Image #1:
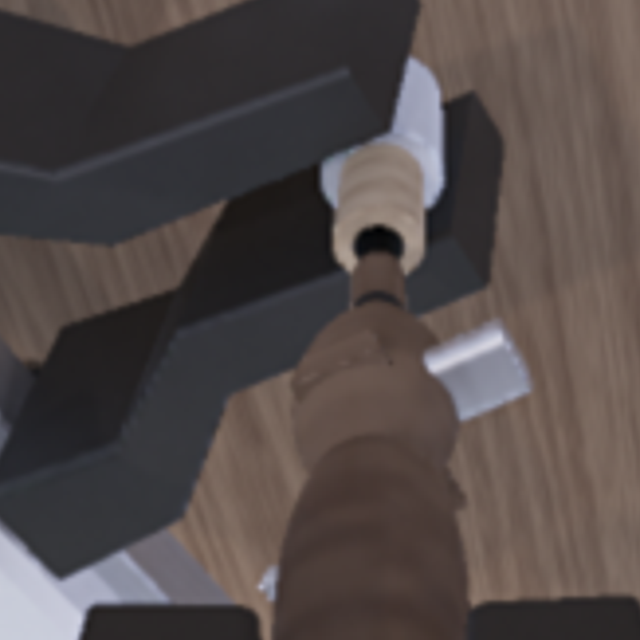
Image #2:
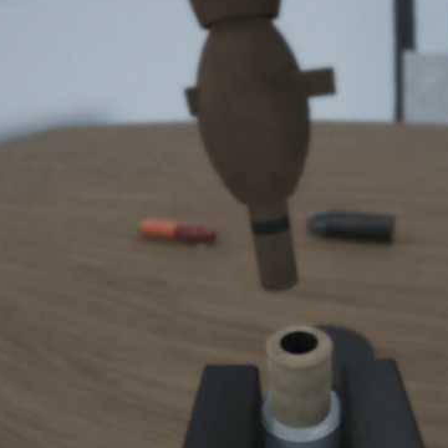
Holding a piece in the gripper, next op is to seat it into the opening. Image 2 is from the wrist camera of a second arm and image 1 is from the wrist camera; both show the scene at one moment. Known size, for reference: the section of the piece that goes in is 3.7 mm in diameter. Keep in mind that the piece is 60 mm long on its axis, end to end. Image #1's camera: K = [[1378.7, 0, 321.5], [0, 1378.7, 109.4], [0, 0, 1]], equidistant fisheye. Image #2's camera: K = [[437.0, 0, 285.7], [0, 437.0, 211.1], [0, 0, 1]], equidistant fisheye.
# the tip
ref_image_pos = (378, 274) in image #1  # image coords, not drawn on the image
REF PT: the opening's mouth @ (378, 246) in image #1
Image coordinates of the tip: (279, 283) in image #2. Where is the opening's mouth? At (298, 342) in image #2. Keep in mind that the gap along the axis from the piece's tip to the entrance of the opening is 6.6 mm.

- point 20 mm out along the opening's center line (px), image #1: (369, 420)
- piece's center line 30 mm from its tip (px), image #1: (373, 544)
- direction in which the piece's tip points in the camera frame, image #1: [0.04, -0.36, 0.93]
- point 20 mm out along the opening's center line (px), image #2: (291, 151)
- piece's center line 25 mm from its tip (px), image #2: (239, 20)
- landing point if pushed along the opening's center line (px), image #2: (283, 336)
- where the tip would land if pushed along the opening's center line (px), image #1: (380, 224)
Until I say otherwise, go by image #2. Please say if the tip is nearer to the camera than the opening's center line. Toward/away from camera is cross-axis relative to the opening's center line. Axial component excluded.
no
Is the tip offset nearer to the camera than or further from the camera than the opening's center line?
further
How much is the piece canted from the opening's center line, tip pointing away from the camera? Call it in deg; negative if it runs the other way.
-4
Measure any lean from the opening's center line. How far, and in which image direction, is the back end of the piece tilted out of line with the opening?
5° to the left
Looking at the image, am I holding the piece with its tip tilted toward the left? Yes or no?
No
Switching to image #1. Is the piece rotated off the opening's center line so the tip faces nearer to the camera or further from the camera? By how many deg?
further, 7°
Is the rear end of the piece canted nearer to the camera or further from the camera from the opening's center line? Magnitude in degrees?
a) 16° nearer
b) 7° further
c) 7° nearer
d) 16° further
c
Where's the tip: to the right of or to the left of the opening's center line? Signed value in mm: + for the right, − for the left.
0.1
